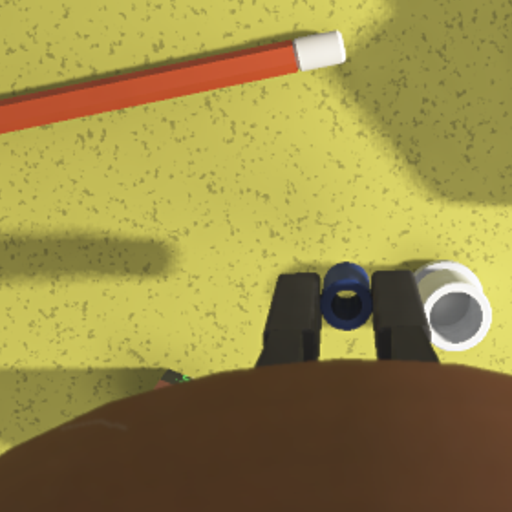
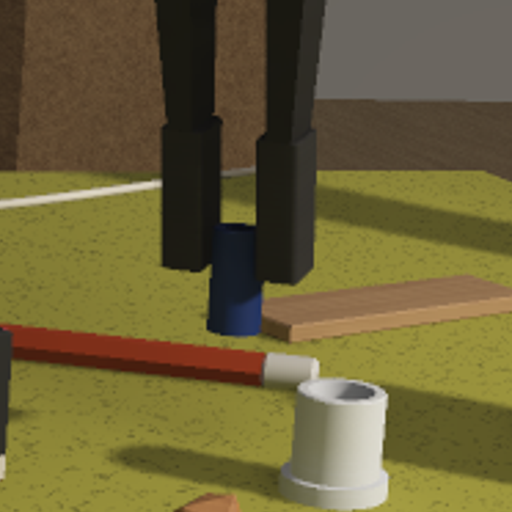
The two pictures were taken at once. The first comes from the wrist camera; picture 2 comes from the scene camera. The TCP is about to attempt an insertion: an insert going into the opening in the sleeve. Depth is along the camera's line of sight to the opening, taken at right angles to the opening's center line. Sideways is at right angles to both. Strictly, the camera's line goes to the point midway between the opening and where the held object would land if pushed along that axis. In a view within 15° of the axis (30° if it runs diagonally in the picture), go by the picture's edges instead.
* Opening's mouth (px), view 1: (456, 317)
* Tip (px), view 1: (346, 284)
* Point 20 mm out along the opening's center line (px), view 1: (471, 339)
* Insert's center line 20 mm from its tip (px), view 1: (346, 302)
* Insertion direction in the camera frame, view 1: [-0.05, -0.20, 0.98]
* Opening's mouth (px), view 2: (342, 390)
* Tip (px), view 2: (233, 330)
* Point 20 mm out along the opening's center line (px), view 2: (350, 299)
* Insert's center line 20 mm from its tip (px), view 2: (239, 241)
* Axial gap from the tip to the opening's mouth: 6 mm
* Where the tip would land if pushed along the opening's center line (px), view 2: (231, 357)
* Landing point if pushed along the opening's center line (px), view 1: (345, 279)

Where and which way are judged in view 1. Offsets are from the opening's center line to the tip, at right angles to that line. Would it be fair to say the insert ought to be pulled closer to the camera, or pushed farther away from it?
pushed

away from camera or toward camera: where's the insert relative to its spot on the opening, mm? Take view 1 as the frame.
toward camera, 22 mm

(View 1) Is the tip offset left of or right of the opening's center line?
Left
